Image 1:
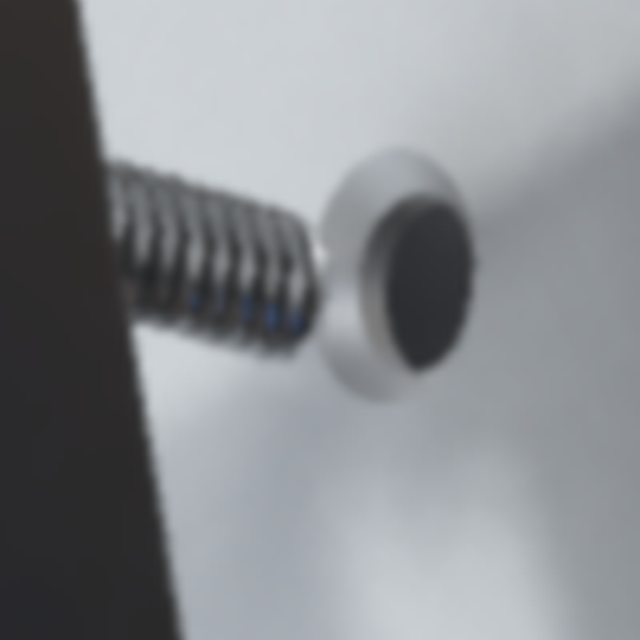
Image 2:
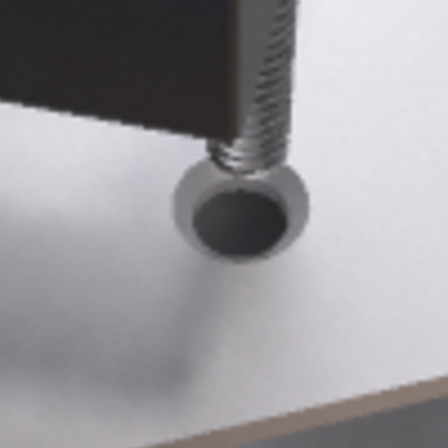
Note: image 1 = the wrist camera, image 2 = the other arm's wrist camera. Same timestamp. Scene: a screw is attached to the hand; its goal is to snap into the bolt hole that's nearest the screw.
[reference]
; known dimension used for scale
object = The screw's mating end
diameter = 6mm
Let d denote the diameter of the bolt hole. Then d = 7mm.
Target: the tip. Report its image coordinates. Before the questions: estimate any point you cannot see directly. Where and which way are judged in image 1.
(286, 287)

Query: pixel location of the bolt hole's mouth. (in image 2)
(240, 205)

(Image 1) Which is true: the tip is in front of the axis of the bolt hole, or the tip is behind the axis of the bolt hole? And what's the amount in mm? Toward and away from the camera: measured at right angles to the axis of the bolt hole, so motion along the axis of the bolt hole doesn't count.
Behind, 2 mm

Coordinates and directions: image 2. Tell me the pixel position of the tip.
(247, 149)

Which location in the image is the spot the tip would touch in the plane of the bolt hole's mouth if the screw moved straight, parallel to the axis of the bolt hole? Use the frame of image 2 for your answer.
(247, 175)

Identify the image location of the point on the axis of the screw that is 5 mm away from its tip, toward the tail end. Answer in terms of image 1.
(185, 258)

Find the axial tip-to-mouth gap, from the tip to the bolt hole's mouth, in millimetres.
3 mm

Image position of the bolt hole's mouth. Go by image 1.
(388, 273)

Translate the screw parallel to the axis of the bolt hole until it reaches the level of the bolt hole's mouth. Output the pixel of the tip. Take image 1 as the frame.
(346, 306)

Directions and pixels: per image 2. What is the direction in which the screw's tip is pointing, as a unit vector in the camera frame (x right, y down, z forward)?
[0.04, 0.51, 0.86]

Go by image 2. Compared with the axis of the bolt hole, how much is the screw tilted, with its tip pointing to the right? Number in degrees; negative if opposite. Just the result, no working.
0

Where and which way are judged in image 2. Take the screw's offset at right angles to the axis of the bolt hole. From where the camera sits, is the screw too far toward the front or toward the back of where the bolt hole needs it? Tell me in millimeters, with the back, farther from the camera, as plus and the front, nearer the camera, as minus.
+3 mm

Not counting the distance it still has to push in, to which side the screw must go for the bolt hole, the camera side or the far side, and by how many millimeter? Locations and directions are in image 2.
To the camera side, 3 mm.
